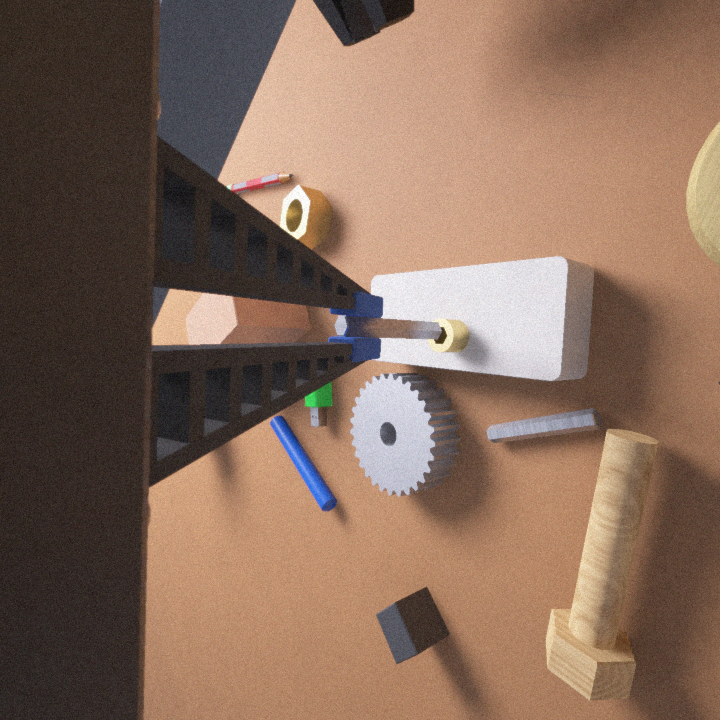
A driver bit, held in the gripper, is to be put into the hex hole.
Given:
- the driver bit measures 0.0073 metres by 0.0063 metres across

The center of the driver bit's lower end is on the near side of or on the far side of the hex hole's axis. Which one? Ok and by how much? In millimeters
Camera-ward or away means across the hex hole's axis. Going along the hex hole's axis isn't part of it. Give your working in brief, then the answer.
Leading end at (434, 330), hex hole at (439, 335)
Gap along the axis ≈ 8.3 mm
Pushed straight in, it lands at (449, 331)
Its miss has a component of 9.6 px to the near side
Scale that way ≈ 2.09 px/mm
Offset = 9.6 / 2.09 = 4.6 mm
Answer: 4.6 mm to the near side

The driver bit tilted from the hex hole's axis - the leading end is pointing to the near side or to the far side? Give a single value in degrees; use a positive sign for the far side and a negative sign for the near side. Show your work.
If it were straight, the driver bit would be seen about 41° from end-on
It's seen about 41° from end-on
Its back end leans 41 - 41 = 0°
Answer: 0

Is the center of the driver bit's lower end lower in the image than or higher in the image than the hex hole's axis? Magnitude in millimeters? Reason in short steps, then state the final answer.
Leading end at (434, 330), hex hole at (439, 335)
Gap along the axis ≈ 8.3 mm
Pushed straight in, it lands at (449, 331)
Its miss has a component of 4.3 px toward the top of the picture
Scale that way ≈ 2.65 px/mm
Offset = 4.3 / 2.65 = 1.6 mm
Answer: 1.6 mm higher
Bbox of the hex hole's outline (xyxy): [432, 326, 447, 344]
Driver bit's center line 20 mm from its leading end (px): (395, 328)
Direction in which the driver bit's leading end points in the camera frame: [0.77, 0.00, 0.63]
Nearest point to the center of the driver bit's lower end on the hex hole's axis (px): (425, 334)
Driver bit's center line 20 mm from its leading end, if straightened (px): (395, 328)
